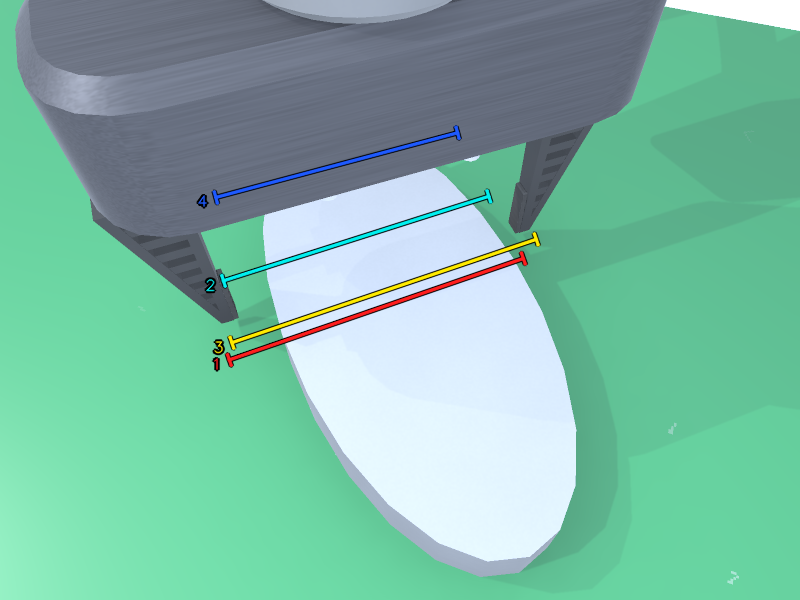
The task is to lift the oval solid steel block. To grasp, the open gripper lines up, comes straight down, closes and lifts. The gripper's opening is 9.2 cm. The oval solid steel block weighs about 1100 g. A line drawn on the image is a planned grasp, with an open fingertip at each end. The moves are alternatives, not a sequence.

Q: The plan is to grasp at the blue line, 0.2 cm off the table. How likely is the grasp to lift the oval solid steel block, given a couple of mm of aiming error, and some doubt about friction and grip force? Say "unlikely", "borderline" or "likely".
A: unlikely

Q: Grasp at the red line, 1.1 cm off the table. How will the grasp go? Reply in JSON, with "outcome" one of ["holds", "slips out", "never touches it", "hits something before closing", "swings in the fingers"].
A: {"outcome": "holds"}

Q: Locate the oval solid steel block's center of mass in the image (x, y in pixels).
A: (402, 310)
